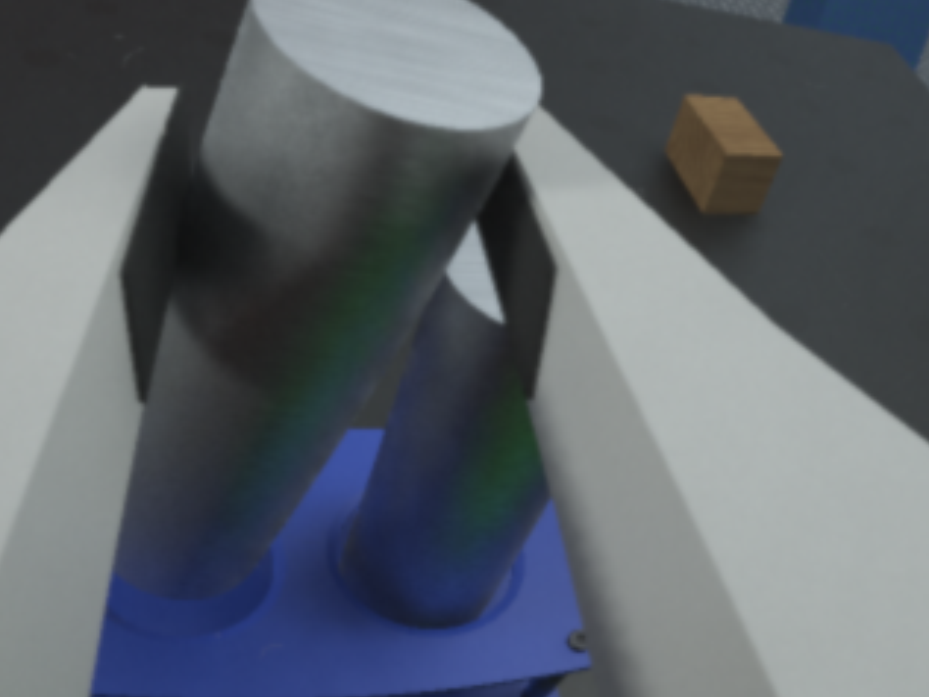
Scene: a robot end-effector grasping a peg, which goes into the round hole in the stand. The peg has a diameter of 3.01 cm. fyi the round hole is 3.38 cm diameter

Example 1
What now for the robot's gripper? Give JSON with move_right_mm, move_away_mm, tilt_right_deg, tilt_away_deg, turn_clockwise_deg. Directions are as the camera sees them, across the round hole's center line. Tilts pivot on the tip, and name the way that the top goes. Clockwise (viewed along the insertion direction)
{"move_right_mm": 1.2, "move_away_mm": 1.1, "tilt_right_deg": -9, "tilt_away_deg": 4, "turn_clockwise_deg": 0}
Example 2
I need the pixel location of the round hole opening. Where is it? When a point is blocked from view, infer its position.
(180, 555)
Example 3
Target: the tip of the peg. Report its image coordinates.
(176, 522)
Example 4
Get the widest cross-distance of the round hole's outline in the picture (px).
191
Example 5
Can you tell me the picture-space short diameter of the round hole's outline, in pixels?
149
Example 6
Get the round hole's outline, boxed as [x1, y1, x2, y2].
[84, 483, 275, 634]
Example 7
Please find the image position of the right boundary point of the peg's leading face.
(263, 537)
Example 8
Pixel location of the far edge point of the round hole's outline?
(187, 484)
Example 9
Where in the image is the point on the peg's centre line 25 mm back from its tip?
(211, 452)
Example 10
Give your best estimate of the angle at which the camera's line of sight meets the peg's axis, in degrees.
29
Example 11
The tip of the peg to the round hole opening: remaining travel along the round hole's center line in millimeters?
13 mm
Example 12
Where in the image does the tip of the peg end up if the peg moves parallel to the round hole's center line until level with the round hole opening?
(172, 559)
